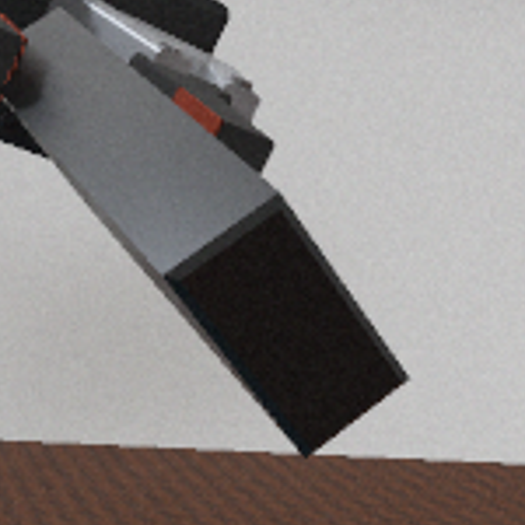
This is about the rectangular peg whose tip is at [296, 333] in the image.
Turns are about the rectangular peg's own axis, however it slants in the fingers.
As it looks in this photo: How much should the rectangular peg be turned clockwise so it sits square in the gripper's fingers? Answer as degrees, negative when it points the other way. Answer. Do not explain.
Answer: -31.2
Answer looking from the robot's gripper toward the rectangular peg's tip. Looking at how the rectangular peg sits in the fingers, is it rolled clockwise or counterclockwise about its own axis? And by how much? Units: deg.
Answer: Counterclockwise, 31.2°
